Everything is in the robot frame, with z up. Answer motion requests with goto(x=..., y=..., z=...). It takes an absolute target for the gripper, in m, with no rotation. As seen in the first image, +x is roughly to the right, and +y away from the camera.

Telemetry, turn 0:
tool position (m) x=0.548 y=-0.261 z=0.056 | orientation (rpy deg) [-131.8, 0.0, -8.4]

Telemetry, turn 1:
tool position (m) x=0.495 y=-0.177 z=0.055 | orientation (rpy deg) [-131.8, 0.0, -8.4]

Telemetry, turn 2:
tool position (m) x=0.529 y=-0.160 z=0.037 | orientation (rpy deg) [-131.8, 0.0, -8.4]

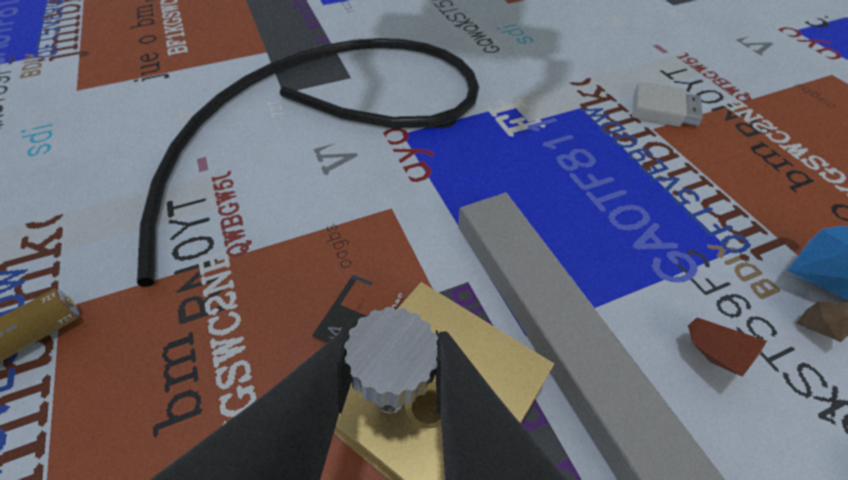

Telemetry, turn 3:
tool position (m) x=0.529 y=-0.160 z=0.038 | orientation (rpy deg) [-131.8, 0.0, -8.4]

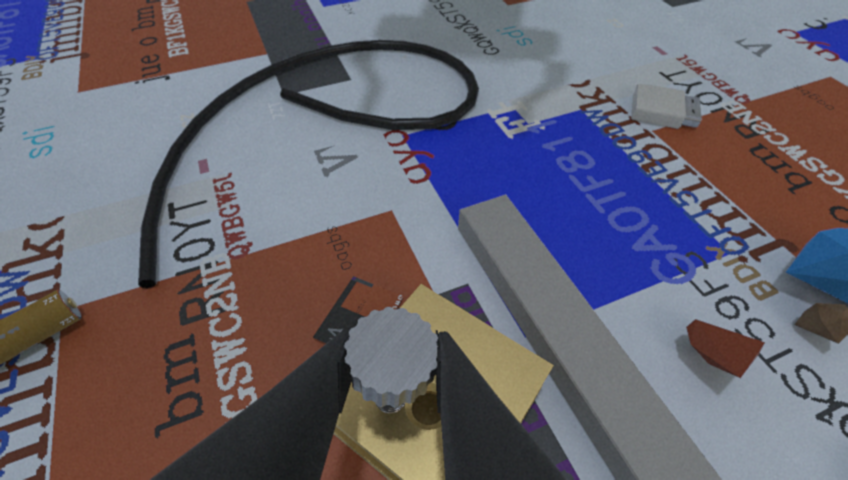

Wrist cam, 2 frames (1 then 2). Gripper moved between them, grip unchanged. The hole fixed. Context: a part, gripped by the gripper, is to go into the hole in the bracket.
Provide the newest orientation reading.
[-131.8, 0.0, -8.4]
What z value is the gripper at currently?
0.038
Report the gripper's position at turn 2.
x=0.529 y=-0.160 z=0.037
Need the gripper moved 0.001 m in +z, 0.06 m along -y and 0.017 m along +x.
goto(x=0.546, y=-0.220, z=0.039)
